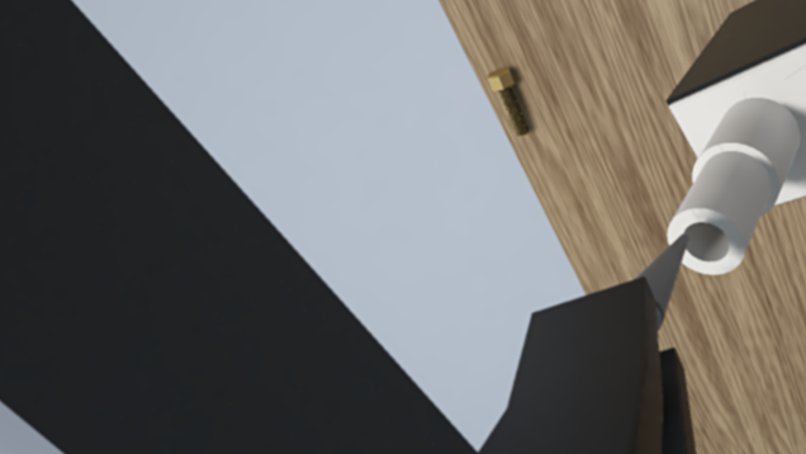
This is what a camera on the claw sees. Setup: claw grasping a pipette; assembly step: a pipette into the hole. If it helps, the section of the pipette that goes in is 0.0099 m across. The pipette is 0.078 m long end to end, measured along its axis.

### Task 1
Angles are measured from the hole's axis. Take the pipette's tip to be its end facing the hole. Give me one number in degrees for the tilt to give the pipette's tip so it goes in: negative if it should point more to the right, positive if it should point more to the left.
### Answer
+2°
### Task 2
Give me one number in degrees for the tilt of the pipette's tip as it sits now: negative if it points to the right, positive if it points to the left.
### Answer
-2°
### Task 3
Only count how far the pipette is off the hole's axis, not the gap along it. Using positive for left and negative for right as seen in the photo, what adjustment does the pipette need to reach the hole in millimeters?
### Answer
-4 mm
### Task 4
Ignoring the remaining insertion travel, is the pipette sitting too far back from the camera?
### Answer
No.
